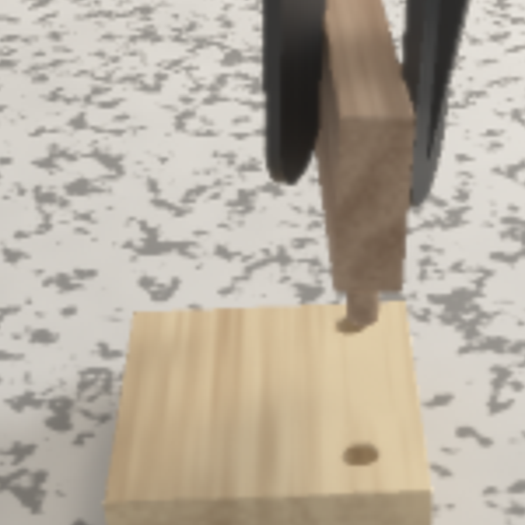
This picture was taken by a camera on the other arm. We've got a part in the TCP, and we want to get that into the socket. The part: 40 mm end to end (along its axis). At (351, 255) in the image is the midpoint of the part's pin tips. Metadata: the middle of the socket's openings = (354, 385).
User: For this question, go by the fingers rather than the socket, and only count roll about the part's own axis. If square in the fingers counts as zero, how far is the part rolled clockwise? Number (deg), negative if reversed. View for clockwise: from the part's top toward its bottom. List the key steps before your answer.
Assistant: Across its bottom, its midline runs from (336, 255) to (366, 255)
Square in the fingers, that would run from (337, 253) to (365, 258)
So it's rolled about 22° counterclockwise
Answer: -22
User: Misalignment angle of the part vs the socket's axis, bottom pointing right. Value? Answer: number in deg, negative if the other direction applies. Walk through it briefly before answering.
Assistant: Bottom at (351, 255)
30 mm back along its center line: (359, 99)
If it were straight, that would be at (348, 99)
The difference has a component of 10.2 px right
At about 5.79 px/mm, that's 10.2 / 5.79 = 1.8 mm
Its top leans asin(1.8 / 30) = 3° that way, so its bottom points left
Answer: -3
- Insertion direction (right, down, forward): [0.04, 0.77, 0.63]
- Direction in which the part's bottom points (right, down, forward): [-0.02, 0.78, 0.63]
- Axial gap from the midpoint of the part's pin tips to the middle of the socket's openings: 28.4 mm
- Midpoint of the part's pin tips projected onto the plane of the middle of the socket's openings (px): (353, 384)
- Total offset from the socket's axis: 0.3 mm
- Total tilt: 3°
